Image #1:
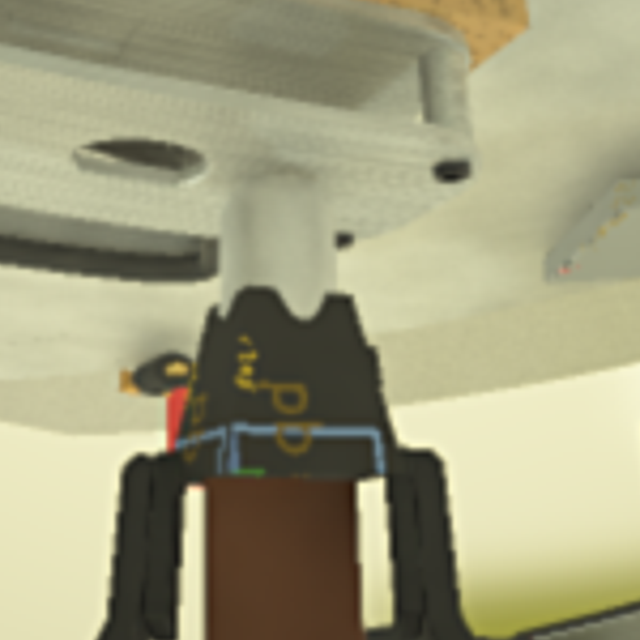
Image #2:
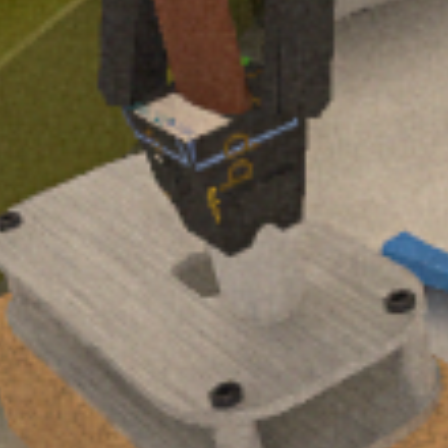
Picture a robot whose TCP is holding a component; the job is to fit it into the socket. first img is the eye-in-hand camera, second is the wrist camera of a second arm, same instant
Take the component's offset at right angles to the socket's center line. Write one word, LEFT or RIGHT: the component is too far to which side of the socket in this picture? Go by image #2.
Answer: RIGHT

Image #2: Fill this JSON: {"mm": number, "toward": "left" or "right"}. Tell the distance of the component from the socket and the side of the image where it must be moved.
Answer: {"mm": 5.2, "toward": "left"}

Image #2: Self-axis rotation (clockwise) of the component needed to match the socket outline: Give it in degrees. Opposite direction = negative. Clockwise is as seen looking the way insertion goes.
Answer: +1

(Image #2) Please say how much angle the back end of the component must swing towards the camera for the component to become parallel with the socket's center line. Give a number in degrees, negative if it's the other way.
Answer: 0

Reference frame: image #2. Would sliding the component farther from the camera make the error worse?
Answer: No

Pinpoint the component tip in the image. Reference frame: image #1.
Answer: [276, 189]

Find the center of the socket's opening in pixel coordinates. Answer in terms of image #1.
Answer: [140, 165]

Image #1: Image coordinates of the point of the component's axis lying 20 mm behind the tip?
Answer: [280, 379]

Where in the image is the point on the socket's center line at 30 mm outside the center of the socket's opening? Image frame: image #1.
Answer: [131, 471]

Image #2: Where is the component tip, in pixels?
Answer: [264, 308]

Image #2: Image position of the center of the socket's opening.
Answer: [213, 269]

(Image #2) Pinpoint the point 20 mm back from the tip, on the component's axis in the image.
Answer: [231, 169]

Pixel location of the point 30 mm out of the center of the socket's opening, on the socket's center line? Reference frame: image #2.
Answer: [162, 67]

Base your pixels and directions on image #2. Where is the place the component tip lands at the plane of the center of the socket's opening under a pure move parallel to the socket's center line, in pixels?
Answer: [265, 309]

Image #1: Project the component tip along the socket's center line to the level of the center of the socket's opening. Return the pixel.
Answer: [276, 188]

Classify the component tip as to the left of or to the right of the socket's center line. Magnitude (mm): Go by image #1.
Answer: 13.6 mm right

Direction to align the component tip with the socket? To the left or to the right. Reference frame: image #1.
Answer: left
